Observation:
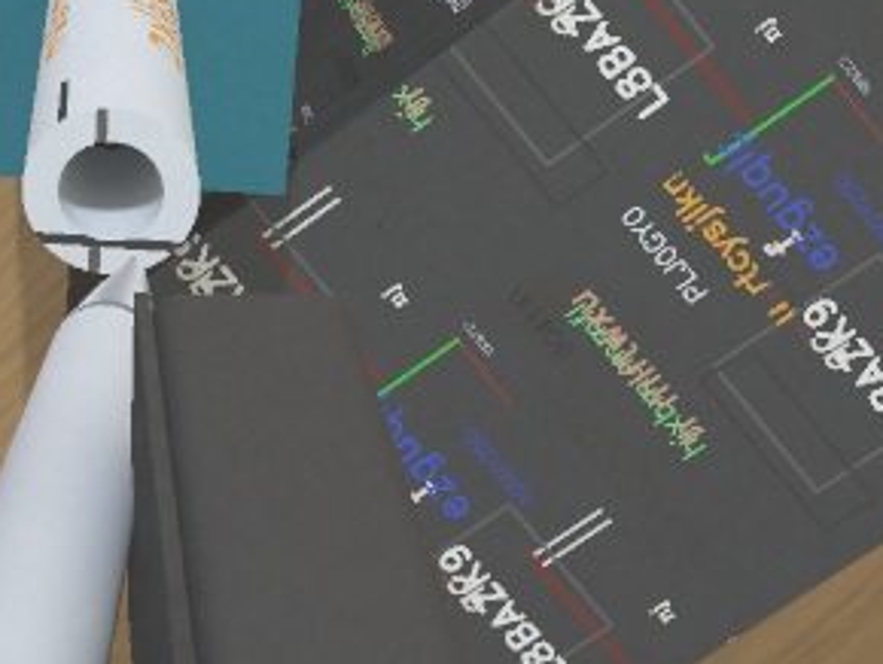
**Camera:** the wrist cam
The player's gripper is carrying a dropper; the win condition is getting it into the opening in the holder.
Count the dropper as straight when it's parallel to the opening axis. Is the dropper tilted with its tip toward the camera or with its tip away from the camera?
It's tilted 11° with its tip away from the camera.
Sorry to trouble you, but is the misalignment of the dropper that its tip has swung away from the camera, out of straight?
Yes
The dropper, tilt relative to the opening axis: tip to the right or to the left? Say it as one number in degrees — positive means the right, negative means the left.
6
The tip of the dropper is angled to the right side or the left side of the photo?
It is angled to the right side.
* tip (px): [134, 265]
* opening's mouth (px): [110, 191]
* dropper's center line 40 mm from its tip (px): [50, 554]
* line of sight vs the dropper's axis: 18 degrees
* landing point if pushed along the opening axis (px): [132, 192]
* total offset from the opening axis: 2 mm
